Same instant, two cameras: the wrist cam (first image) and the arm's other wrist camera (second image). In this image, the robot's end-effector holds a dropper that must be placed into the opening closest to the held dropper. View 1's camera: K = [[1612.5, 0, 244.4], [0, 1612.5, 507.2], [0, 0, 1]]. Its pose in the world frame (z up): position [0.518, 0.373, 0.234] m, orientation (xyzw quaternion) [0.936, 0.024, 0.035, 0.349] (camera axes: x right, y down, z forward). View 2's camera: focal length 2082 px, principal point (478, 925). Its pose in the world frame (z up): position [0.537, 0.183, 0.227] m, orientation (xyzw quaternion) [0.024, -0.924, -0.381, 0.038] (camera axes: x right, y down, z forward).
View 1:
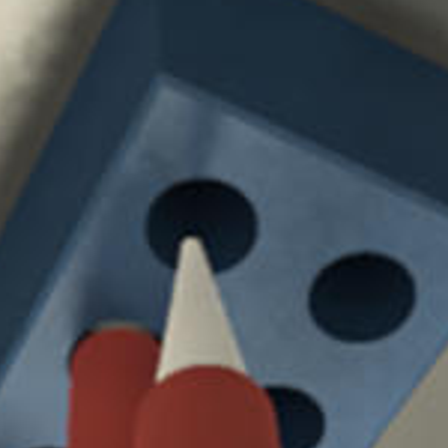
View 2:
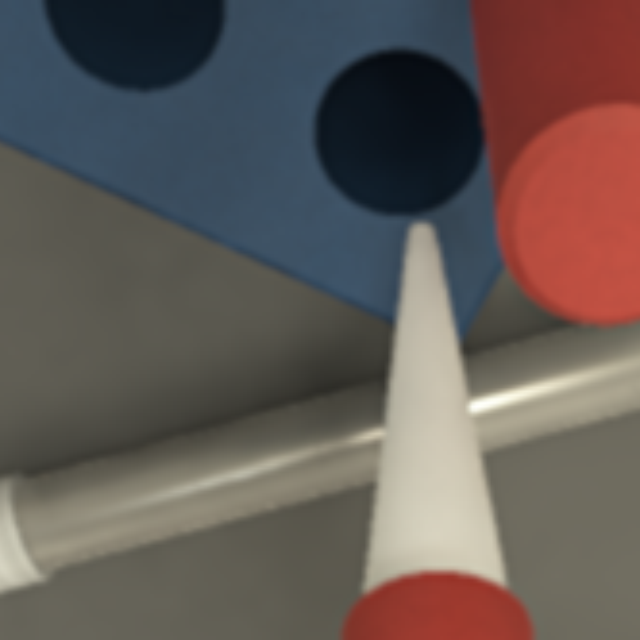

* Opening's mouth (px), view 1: (201, 228)
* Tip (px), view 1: (191, 246)
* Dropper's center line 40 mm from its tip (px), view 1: (203, 394)
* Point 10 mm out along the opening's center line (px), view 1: (204, 269)
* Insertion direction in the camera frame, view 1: [-0.05, -0.65, 0.75]
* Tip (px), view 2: (421, 234)
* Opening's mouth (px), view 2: (399, 135)
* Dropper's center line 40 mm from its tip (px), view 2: (434, 570)
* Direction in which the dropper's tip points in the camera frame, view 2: [-0.04, -0.81, 0.58]
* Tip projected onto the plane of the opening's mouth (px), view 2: (417, 177)
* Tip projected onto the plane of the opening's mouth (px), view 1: (189, 202)
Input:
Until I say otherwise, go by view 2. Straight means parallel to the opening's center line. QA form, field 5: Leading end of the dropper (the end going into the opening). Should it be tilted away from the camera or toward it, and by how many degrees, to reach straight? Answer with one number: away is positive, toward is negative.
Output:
9.5°
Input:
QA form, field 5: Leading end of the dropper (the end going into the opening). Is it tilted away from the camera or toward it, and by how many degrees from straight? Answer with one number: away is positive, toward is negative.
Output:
-9.5°
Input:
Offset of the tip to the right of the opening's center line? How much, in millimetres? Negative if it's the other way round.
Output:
1
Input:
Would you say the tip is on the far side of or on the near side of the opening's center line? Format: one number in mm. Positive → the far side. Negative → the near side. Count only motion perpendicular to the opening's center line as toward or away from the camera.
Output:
4
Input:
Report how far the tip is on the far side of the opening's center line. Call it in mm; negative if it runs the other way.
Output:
4
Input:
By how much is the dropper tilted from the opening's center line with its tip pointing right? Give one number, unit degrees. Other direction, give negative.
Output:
1.0
